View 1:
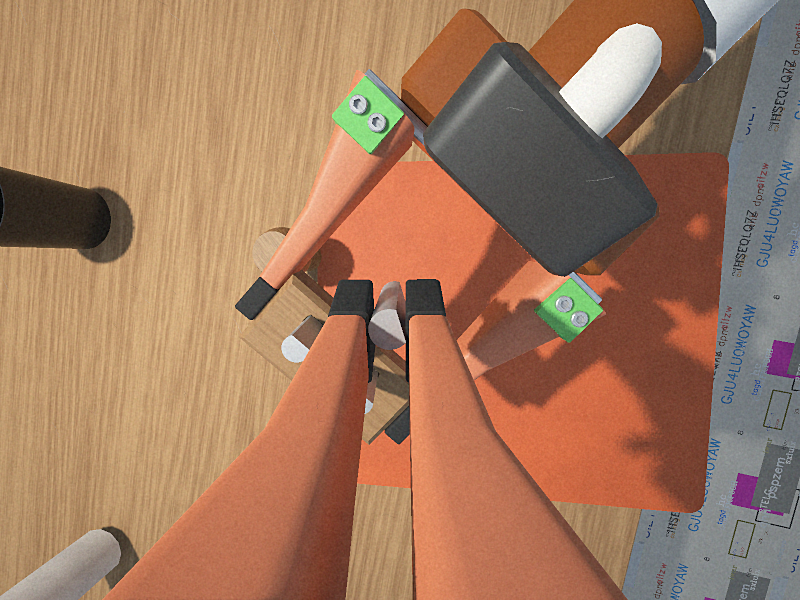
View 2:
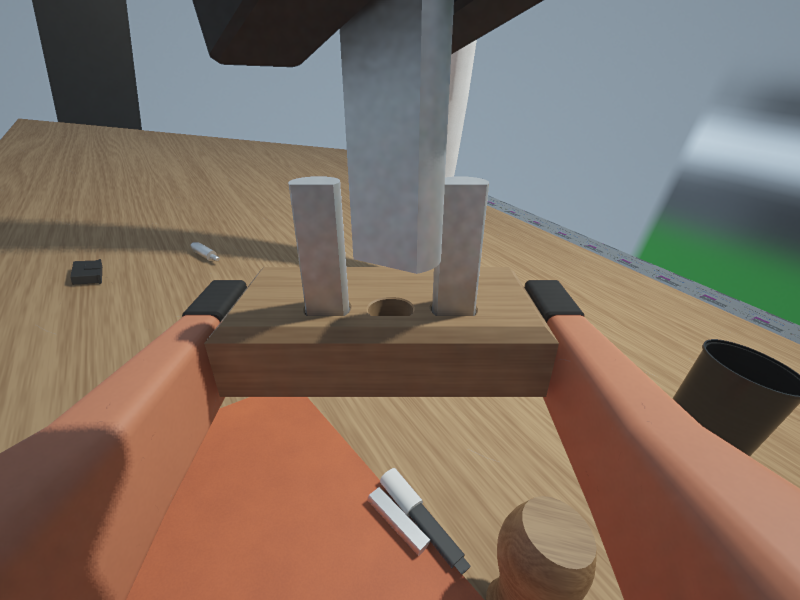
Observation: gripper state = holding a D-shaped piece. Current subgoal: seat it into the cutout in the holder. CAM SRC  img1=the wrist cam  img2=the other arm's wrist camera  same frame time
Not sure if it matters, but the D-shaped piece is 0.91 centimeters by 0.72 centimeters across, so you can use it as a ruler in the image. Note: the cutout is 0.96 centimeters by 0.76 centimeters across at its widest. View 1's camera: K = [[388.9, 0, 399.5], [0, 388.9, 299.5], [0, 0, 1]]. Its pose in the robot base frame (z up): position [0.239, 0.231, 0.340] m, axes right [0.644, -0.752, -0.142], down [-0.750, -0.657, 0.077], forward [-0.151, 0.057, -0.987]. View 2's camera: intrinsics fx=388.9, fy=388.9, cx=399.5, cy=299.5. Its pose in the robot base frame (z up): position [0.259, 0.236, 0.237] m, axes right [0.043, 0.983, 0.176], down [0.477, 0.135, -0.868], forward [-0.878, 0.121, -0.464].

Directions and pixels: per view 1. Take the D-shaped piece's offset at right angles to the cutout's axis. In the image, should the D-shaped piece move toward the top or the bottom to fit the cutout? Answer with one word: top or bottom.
bottom

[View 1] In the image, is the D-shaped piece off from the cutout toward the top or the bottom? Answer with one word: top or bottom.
top
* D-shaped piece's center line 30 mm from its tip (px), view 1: [390, 320]
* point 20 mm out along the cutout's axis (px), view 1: [331, 368]
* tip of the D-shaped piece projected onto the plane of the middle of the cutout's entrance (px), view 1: [396, 283]
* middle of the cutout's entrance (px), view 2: [390, 308]

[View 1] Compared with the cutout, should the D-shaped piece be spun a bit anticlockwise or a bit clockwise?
anticlockwise

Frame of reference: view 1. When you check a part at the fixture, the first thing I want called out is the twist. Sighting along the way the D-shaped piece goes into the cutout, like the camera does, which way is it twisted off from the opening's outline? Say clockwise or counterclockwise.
clockwise
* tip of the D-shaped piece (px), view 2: [397, 257]
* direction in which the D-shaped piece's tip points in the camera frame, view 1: [0.02, -0.21, 0.98]
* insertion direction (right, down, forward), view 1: [0.01, -0.19, 0.98]
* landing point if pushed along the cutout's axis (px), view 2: [397, 431]
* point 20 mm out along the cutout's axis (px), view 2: [389, 215]
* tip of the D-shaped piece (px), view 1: [395, 295]
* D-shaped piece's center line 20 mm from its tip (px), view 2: [395, 25]

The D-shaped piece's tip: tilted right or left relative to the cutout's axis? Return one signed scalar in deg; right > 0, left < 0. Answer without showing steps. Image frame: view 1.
1
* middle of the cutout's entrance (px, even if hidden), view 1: [340, 349]
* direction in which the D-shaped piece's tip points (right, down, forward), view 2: [0.00, 0.89, 0.46]

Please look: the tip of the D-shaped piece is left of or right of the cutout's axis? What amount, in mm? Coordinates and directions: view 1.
right, 22 mm

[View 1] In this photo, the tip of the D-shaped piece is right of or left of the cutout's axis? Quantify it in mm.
right, 22 mm

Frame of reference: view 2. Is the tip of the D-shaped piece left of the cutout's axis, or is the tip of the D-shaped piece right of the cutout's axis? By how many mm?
right, 1 mm

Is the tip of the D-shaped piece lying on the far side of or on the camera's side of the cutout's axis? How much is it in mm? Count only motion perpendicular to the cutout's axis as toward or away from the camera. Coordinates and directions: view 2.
camera's side, 34 mm
